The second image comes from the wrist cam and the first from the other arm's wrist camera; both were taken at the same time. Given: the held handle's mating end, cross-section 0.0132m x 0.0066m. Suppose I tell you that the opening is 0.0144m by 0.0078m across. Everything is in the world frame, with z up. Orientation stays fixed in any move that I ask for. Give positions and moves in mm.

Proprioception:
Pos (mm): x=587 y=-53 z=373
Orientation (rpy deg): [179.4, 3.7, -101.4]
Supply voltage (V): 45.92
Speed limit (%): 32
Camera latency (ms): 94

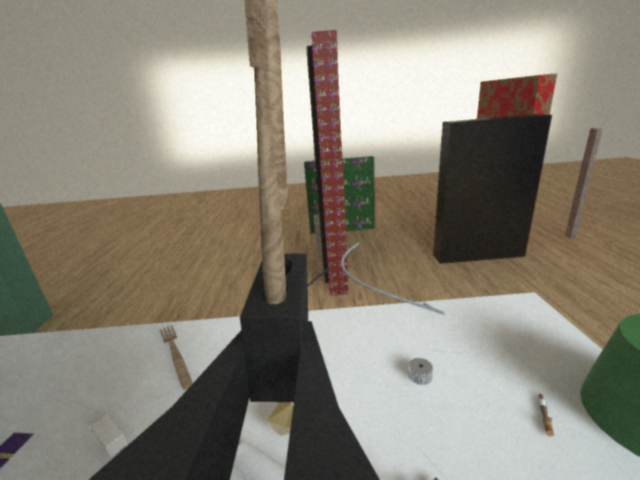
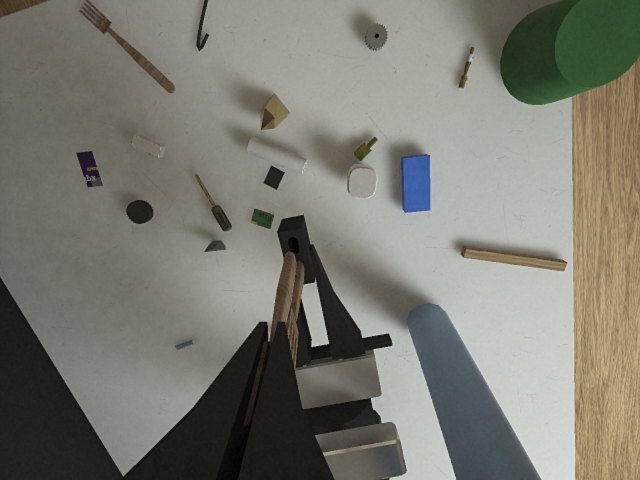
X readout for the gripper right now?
587 mm
